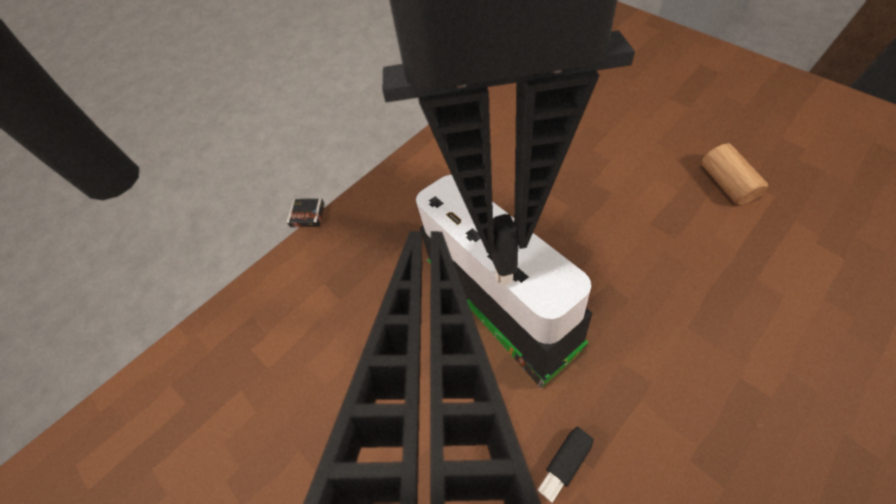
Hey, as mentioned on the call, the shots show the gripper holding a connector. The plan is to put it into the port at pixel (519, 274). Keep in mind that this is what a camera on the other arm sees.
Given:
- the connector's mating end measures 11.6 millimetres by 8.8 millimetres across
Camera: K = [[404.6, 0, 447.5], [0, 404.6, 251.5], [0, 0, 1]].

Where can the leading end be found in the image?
(504, 277)
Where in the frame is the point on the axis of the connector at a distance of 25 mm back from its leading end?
(504, 255)
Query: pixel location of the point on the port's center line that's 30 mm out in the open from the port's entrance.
(518, 247)
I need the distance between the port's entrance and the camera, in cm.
27.4 cm
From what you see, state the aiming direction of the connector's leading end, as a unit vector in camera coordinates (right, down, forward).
[0.11, 0.61, 0.79]
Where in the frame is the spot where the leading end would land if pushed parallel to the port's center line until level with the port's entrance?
(504, 280)
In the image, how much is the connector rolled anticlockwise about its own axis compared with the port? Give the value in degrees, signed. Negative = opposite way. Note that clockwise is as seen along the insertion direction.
-21.3
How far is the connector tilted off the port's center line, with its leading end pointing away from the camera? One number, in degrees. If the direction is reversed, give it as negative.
-0.9
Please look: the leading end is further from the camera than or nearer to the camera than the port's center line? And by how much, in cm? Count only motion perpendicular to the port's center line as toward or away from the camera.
0.39 cm nearer
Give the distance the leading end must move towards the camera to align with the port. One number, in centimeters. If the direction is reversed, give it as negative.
-0.39
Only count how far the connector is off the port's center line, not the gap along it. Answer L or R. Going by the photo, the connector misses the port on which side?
L
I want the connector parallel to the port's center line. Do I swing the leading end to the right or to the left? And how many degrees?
2.2° right
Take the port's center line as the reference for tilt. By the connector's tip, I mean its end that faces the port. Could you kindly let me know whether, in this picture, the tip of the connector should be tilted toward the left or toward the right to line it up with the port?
The tip should be tilted toward the right.
